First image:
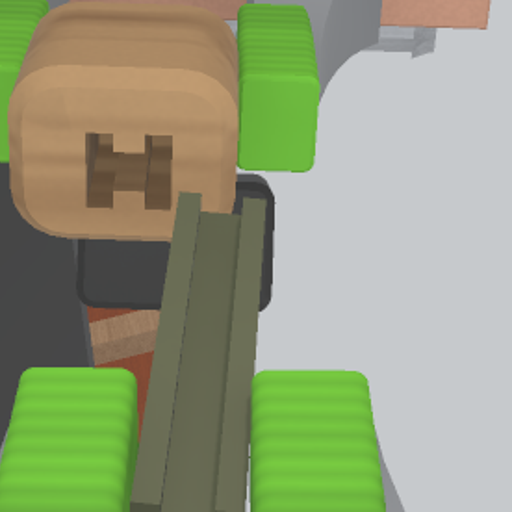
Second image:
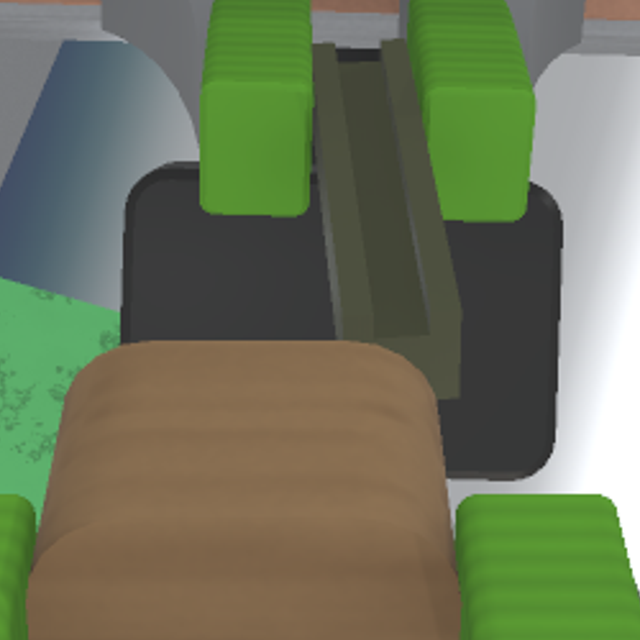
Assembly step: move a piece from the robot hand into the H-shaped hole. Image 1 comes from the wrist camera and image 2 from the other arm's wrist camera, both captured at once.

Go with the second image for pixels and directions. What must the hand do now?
Tilt the piece's rear end 2.9° right and 7.9° to the far side, pivoting on its leading end. Move the piece 9.0 mm left. Then slide it straight in.
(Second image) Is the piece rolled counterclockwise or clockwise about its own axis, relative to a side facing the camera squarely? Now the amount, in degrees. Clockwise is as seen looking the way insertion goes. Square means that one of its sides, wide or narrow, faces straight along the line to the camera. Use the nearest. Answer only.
7.0° counterclockwise
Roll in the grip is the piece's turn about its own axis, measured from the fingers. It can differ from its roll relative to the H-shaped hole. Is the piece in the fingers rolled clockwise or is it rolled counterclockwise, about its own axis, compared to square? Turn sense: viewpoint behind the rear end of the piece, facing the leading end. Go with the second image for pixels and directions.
Clockwise
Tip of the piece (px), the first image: [220, 228]
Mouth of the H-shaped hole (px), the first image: [128, 172]
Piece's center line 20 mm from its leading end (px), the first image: [201, 395]
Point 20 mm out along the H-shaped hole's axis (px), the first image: [110, 292]
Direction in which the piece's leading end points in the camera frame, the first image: [0.08, -0.54, 0.84]
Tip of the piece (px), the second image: [401, 358]
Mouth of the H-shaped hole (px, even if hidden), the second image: [263, 448]
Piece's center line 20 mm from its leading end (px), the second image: [373, 179]
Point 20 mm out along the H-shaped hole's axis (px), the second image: [267, 275]
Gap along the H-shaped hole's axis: 9.5 mm
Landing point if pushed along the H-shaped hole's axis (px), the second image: [410, 447]
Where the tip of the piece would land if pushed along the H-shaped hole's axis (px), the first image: [221, 176]
